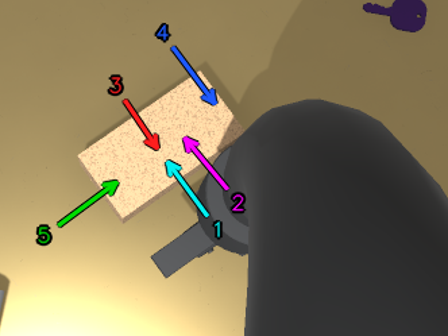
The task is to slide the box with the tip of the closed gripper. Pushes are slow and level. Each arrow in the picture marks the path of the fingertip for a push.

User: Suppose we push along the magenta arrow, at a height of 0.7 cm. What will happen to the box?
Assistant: It slides, and turns counterclockwise by about 15° (seen from above).
